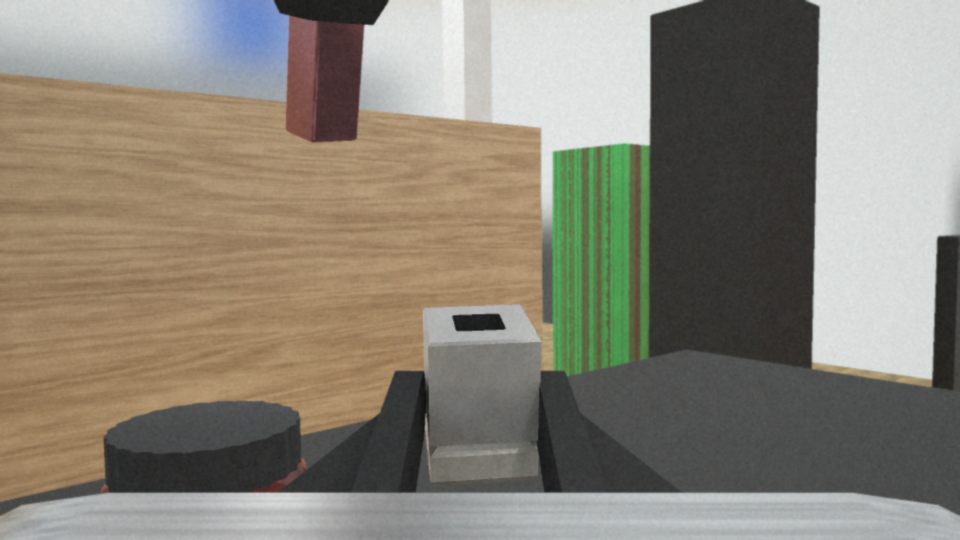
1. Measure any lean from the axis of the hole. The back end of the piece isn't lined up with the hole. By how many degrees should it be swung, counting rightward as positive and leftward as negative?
-7°
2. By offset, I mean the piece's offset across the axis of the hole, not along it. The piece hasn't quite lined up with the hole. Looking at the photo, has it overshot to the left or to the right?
It has overshot to the left.
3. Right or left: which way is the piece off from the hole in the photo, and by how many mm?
Left, 21.8 mm
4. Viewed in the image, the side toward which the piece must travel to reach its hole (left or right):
Right
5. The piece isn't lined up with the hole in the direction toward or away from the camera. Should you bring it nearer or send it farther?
Farther
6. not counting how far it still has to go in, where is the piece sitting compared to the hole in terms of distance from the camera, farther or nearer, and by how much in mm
nearer, 1.7 mm
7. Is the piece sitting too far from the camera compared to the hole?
No
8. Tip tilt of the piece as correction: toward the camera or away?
As correction, the tip should be tilted 7° toward the camera.
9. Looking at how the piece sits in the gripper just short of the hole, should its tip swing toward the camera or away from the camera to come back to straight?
Its tip should swing 7° toward the camera.
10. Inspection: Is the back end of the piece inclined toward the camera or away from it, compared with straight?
The back end is inclined 7° toward the camera.
